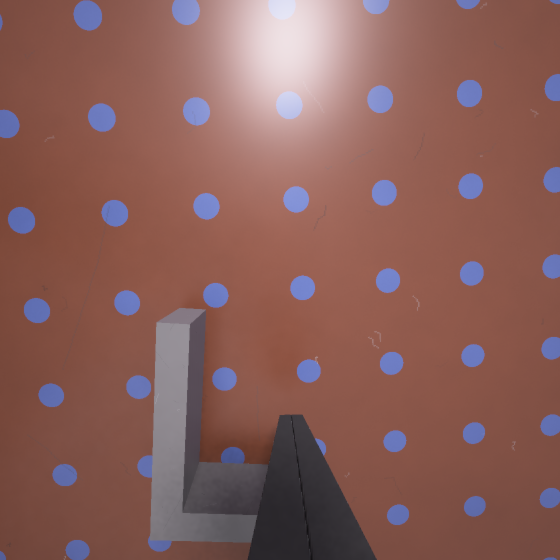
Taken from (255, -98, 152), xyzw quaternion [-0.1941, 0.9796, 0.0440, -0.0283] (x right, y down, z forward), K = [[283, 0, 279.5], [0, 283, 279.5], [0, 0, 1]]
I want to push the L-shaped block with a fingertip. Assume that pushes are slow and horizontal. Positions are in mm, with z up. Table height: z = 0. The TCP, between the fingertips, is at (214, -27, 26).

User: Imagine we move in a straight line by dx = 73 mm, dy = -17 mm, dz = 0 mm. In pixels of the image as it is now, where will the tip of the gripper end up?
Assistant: (154, 335)

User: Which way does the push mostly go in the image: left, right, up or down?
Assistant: left

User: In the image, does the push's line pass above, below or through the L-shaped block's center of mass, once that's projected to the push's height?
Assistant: Above it

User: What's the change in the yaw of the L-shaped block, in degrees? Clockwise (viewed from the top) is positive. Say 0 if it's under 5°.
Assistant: -16
